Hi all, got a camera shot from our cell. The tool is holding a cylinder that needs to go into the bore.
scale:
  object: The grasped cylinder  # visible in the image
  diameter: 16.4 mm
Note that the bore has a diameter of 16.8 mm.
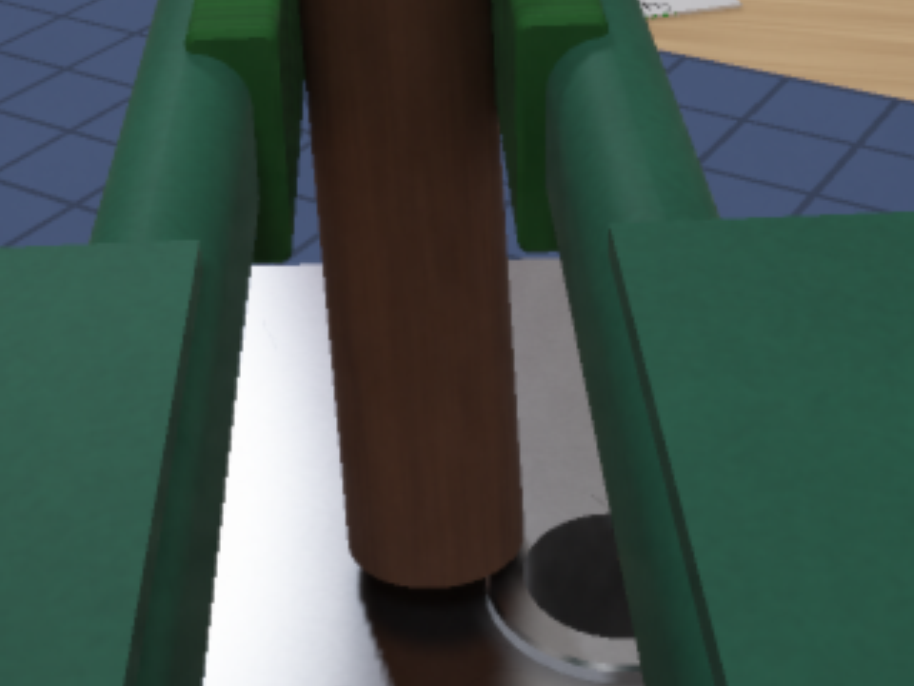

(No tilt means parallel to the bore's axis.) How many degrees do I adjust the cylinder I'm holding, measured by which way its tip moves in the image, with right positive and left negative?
-2°

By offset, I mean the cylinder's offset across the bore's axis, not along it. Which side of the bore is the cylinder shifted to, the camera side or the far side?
The far side, 3.8 mm.
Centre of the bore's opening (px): [616, 573]
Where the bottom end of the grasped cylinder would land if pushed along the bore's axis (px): [436, 543]

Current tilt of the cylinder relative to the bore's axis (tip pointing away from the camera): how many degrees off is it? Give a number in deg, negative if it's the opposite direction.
-5
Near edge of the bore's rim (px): [622, 638]
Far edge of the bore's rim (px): [611, 513]

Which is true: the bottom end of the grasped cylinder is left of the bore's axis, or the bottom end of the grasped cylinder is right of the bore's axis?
Left

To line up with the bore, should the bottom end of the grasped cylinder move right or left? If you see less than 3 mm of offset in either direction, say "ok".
Right
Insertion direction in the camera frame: [0.04, 0.93, 0.35]
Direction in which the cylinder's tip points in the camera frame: [0.08, 0.96, 0.26]
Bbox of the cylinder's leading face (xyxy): [348, 486, 524, 588]
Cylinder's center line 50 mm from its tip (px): [396, 18]
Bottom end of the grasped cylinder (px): [436, 535]
